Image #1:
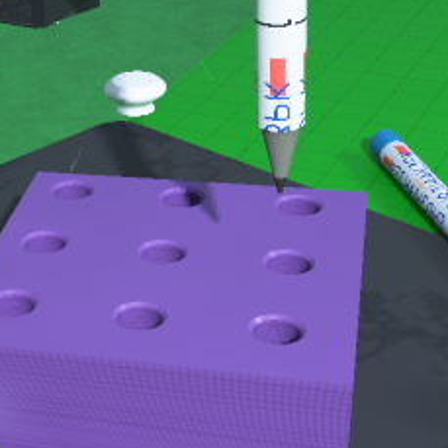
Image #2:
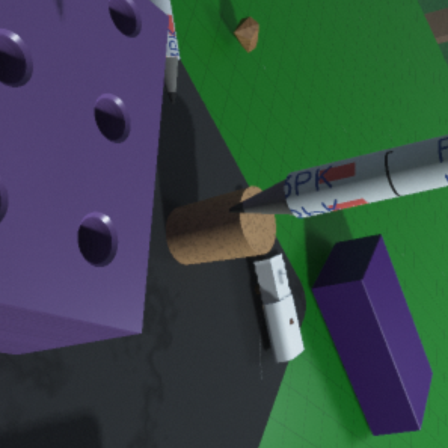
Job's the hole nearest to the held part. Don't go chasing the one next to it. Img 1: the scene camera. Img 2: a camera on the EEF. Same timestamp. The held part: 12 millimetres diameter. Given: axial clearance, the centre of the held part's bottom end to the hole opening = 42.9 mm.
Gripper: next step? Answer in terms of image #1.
Shift the held part 1 mm right. Then slide it straight in.
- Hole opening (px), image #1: [276, 329]
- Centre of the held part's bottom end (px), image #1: [280, 192]
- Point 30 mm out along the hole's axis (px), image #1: [280, 235]
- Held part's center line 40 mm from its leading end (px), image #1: [280, 48]
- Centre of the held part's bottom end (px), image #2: [230, 210]
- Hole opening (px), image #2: [98, 239]
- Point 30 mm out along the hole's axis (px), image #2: [189, 219]
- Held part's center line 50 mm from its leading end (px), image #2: [403, 170]
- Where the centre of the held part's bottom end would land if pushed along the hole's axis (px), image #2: [96, 239]
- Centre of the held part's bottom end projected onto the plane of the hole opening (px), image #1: [274, 329]
